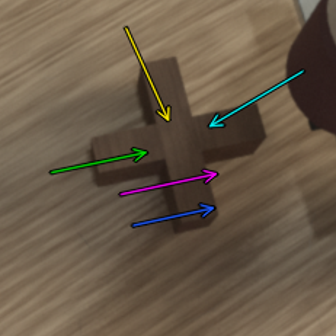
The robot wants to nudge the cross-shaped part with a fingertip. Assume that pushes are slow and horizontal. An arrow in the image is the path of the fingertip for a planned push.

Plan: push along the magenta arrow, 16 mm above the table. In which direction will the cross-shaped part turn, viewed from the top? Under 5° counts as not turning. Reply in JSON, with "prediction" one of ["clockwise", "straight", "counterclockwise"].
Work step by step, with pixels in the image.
The push goes from [120, 194] to [215, 173].
In the image, it goes mostly right.
The center of mass is at [175, 146].
The push's line passes below the center of mass.
Pushing right, below the center of mass, turns it counterclockwise.
Answer: {"prediction": "counterclockwise"}
